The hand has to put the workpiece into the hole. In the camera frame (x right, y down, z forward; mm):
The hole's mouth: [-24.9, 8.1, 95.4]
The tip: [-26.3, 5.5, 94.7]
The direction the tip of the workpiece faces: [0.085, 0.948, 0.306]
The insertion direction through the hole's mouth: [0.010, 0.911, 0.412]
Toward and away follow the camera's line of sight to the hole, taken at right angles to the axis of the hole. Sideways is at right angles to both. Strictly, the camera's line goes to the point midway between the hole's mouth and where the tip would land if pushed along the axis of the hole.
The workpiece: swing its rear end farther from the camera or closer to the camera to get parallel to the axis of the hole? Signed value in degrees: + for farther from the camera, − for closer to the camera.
-7
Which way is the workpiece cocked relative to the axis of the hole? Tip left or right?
right
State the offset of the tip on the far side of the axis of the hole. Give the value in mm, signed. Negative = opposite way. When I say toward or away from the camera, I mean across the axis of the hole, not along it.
0.9
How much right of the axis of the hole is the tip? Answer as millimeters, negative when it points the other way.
-1.2
